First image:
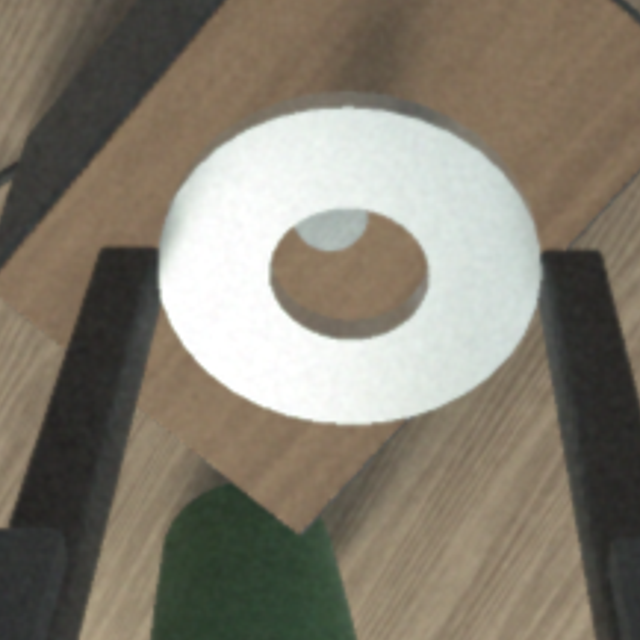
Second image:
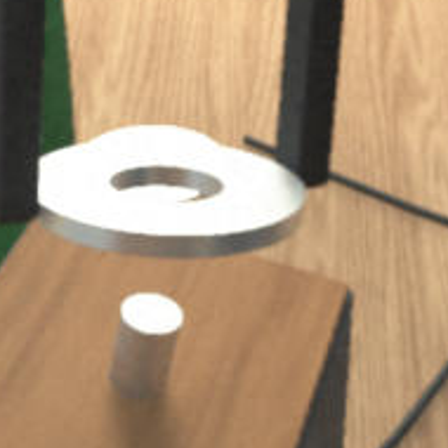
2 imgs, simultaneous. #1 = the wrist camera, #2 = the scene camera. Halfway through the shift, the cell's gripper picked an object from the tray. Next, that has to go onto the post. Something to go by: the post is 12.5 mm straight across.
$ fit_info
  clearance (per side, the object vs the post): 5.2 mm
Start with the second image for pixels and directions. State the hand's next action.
Swing the object's rear end 8° to the right and 14° toward the viewer, pivoting on its leading end. Shift the object 4.6 mm away from the viewer. Then push it straight on.
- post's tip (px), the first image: [330, 215]
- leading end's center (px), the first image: [349, 255]
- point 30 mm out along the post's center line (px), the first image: [322, 276]
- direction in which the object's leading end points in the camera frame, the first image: [0.04, -0.45, 0.89]
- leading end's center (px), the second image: [165, 207]
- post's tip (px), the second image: [152, 313]
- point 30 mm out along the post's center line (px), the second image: [177, 195]
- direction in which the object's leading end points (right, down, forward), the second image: [-0.07, 0.95, 0.32]
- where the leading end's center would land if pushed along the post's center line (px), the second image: [140, 325]
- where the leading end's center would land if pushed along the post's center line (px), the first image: [353, 197]
